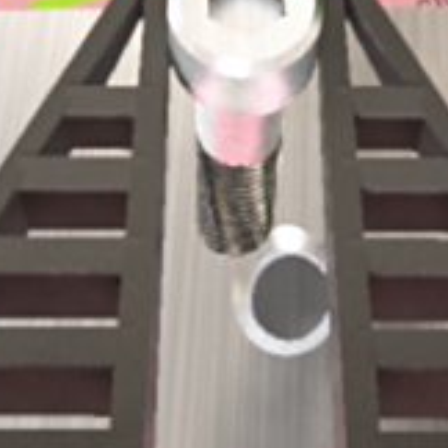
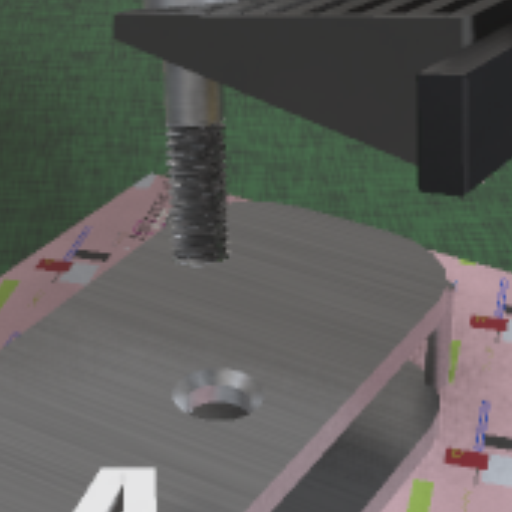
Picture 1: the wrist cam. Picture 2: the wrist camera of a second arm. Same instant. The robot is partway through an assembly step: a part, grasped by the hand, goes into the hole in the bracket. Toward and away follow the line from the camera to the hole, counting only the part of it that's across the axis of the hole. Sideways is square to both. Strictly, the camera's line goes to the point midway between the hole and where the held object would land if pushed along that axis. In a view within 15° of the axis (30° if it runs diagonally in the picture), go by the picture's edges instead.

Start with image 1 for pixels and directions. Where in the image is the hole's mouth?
(287, 289)
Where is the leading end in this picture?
(234, 217)
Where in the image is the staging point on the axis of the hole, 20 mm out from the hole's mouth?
(267, 248)
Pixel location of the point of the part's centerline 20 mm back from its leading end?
(238, 137)
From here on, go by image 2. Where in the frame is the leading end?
(200, 258)
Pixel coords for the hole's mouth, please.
(218, 394)
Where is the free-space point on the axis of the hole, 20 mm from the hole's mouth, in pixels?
(218, 290)
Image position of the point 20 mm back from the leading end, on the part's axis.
(195, 138)
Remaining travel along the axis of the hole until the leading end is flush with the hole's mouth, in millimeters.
27.2 mm
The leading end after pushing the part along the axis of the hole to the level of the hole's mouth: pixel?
(200, 400)
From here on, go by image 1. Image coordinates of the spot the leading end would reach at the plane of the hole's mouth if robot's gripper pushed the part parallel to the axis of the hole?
(264, 276)
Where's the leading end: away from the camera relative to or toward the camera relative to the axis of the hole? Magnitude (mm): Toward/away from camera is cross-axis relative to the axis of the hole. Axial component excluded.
3.0 mm away
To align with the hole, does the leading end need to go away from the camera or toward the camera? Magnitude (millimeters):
3.0 mm toward
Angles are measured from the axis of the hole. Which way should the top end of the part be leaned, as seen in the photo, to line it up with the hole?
Left
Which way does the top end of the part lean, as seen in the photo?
Right
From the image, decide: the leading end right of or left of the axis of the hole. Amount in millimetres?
1.9 mm left
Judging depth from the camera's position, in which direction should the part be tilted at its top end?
Toward the camera's position
